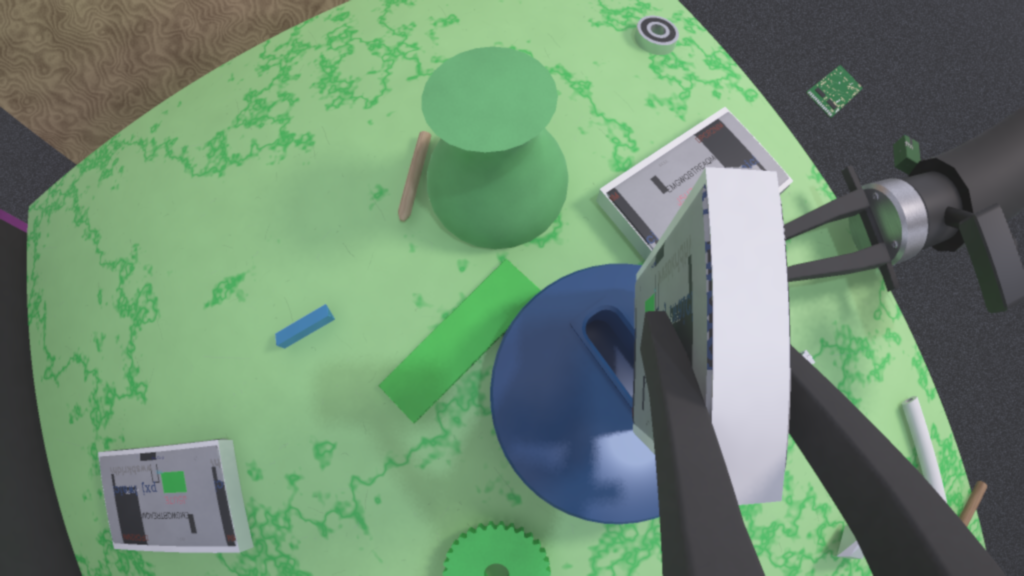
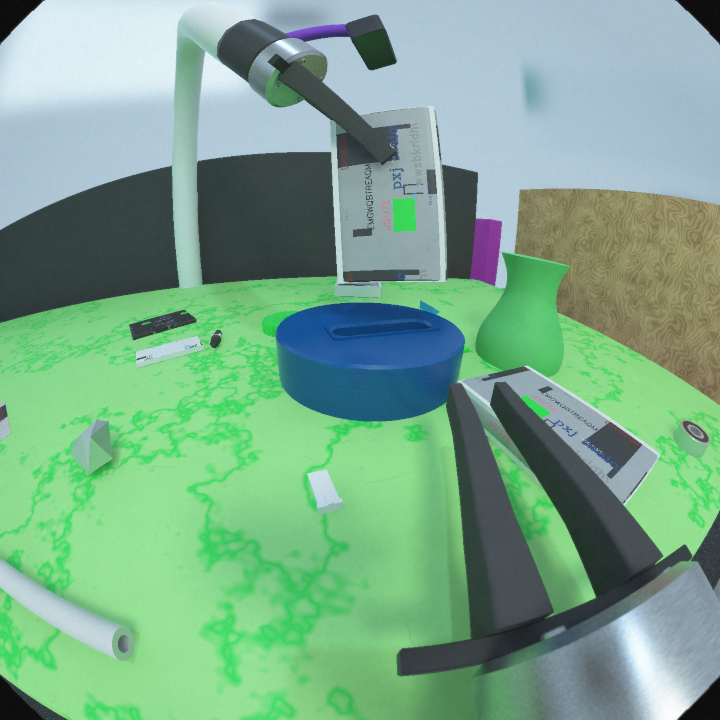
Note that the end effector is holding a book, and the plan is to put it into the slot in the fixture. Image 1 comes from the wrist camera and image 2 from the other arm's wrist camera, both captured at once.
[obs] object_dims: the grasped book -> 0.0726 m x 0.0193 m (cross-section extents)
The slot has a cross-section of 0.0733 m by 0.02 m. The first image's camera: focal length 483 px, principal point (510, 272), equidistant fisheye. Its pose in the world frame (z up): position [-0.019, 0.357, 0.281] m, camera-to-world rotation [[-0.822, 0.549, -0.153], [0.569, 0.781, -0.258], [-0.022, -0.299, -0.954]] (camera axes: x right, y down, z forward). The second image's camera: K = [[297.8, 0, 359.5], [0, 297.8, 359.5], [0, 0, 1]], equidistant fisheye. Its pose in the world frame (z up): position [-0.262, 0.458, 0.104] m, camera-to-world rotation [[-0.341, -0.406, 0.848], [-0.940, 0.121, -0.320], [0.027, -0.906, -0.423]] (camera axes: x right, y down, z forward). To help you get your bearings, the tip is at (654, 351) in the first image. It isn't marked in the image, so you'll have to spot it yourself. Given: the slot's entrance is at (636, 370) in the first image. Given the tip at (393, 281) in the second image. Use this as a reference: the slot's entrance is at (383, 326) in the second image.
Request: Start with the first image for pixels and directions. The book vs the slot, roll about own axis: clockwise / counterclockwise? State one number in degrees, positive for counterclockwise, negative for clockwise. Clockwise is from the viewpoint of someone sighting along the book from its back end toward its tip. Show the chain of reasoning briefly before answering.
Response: Across its tip, its midline runs from (651, 431) to (654, 273)
Matched to the slot, that would run from (699, 414) to (607, 288)
So it's rolled about 38° clockwise
Answer: -38

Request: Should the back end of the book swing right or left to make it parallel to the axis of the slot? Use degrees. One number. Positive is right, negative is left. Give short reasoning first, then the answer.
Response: Tip at (654, 351)
50 mm back along its center line: (678, 346)
If it were straight, that would be at (691, 331)
The difference has a component of 13.5 px left
At about 2.65 px/mm, that's 13.5 / 2.65 = 5.1 mm
Its back end leans asin(5.1 / 50) = 6° that way, so its tip points right
Answer: 6

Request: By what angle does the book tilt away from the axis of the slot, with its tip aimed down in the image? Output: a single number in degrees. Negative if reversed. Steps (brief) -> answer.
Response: Tip at (654, 351)
50 mm back along its center line: (678, 346)
If it were straight, that would be at (691, 331)
The difference has a component of 14.8 px down in the image
At about 2.83 px/mm, that's 14.8 / 2.83 = 5.2 mm
Its back end leans asin(5.2 / 50) = 6° that way, so its tip points up in the image
Answer: -6

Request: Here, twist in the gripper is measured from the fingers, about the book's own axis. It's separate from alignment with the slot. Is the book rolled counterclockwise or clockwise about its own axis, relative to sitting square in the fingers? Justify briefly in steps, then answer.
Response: Across its tip, its midline runs from (651, 431) to (654, 273)
Square in the fingers, that would run from (656, 431) to (650, 273)
So it's rolled about 3° clockwise
Answer: Clockwise

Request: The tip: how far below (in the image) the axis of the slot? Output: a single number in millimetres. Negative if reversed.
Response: -4.7

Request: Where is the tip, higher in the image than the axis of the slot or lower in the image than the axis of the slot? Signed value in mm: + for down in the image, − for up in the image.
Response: -4.7

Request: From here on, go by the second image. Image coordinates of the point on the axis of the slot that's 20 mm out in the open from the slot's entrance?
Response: (385, 298)

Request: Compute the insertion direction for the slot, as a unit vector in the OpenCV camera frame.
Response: [-0.03, 0.91, 0.42]

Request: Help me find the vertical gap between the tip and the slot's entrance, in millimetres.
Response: 33.0 mm

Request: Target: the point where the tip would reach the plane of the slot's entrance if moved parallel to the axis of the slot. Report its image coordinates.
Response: (390, 327)

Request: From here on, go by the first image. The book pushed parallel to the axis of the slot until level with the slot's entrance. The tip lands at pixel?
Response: (637, 361)

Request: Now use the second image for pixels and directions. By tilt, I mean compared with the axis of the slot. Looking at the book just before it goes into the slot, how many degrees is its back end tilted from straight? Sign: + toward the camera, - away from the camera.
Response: -7°

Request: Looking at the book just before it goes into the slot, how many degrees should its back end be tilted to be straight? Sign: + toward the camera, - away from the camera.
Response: +7°
